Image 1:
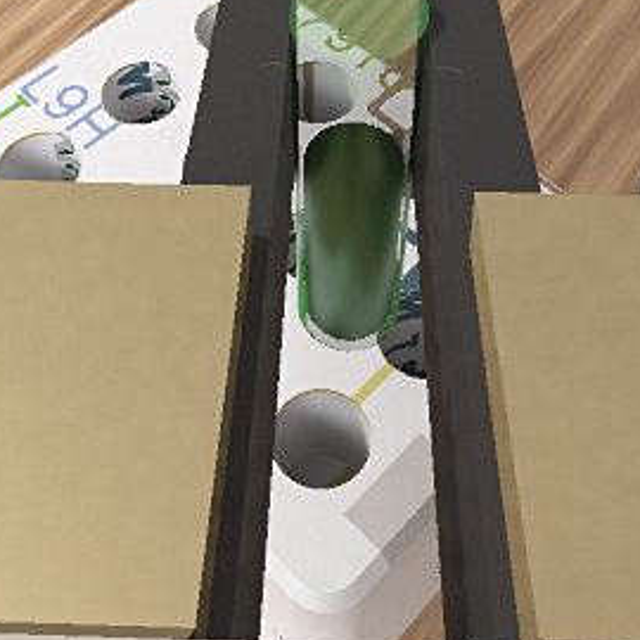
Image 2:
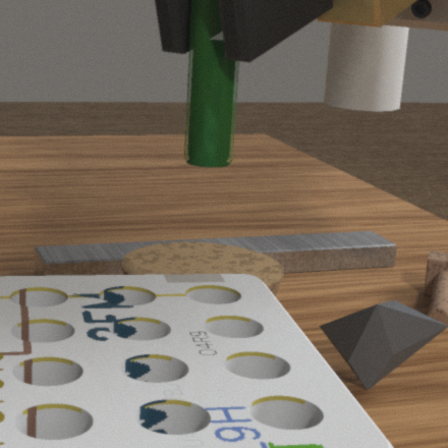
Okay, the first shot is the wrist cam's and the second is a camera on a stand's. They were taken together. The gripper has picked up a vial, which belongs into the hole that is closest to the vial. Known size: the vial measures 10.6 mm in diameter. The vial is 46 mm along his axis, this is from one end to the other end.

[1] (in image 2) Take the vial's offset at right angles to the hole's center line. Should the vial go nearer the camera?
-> Yes
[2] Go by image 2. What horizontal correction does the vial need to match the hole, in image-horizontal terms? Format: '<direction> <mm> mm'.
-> right 2.9 mm
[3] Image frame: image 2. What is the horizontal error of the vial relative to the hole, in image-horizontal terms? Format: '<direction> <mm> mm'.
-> left 2.9 mm
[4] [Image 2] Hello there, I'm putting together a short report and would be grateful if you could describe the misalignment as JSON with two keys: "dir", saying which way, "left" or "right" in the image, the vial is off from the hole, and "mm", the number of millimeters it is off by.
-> {"dir": "left", "mm": 2.9}
